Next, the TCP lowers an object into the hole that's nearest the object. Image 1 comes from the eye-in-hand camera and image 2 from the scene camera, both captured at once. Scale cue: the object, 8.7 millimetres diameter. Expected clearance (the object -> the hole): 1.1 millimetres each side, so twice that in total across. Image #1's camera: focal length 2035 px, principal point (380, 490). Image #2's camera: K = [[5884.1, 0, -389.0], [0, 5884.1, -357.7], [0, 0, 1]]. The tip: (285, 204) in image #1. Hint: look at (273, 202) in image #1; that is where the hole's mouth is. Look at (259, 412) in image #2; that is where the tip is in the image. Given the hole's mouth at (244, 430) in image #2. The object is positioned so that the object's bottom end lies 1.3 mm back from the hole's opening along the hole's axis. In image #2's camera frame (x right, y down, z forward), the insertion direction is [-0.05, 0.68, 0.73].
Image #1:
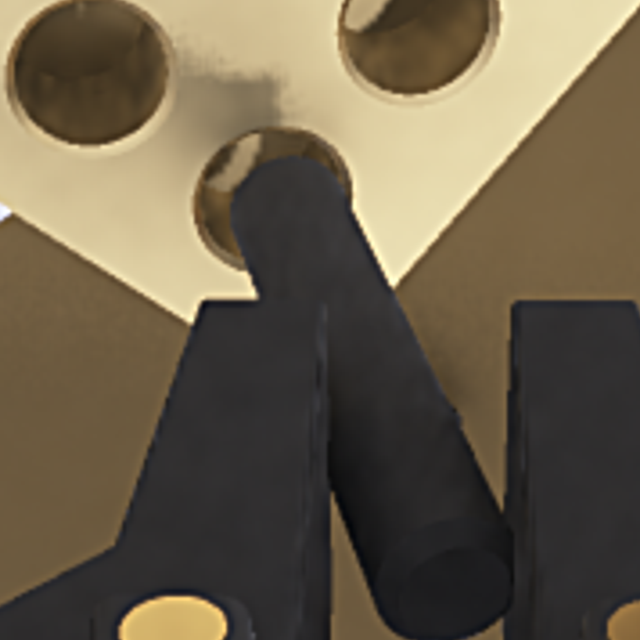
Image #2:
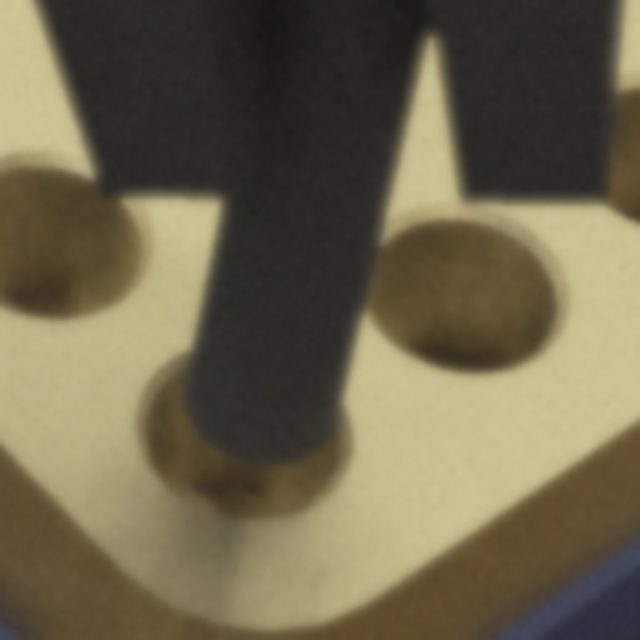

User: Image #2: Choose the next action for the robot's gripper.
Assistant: It's lined up and straight, so push it straight in.
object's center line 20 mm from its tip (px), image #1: (344, 340)
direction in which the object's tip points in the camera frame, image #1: [-0.23, -0.56, 0.80]
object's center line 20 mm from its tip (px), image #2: (308, 189)
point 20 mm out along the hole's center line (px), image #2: (291, 208)
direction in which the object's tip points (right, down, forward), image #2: [-0.05, 0.68, 0.73]
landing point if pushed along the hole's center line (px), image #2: (256, 426)
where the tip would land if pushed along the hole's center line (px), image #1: (281, 196)
